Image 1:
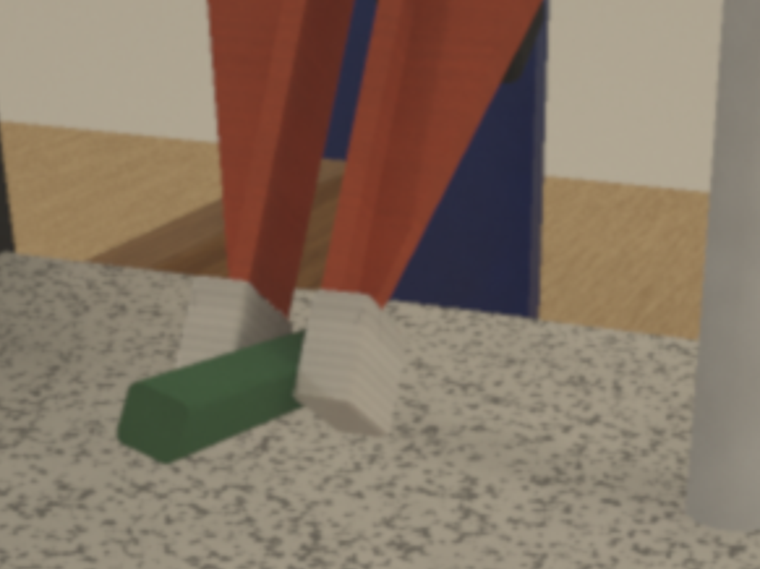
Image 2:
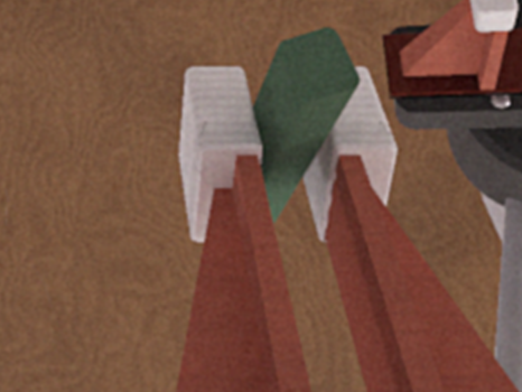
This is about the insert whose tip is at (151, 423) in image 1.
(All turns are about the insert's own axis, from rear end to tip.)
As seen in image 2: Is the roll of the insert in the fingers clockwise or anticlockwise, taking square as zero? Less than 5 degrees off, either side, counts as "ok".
Anticlockwise

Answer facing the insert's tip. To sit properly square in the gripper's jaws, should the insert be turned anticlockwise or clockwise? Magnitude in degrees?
17 degrees anticlockwise

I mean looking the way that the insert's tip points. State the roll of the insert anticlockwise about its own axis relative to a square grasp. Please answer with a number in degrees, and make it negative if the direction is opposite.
+17

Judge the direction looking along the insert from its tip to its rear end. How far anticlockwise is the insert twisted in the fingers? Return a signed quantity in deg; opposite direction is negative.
-17
